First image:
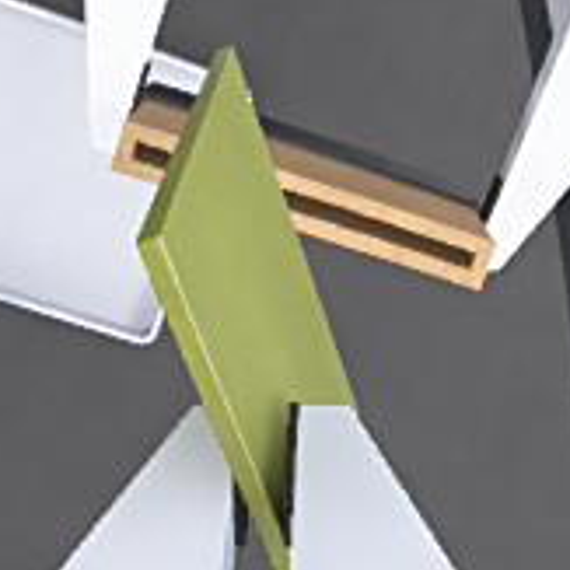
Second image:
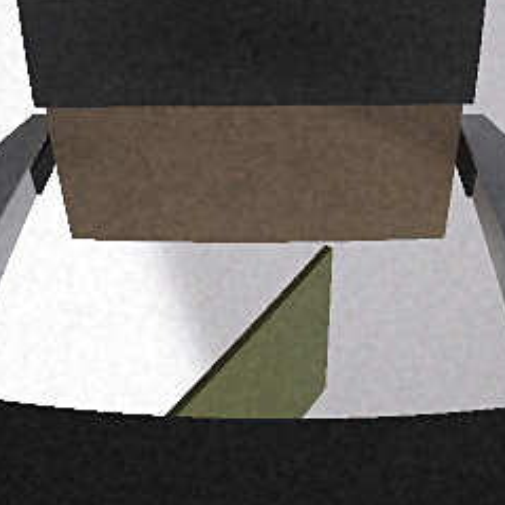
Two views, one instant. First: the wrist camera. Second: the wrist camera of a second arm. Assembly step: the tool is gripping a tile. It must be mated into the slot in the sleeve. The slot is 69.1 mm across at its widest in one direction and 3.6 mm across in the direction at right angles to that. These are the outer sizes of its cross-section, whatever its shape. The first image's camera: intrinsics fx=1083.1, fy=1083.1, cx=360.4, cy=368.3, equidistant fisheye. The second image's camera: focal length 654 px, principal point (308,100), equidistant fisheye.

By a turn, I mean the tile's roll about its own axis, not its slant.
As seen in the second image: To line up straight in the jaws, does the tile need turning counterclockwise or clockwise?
Counterclockwise

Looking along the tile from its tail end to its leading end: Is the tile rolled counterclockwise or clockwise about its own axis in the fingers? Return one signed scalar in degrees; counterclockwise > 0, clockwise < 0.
16.8
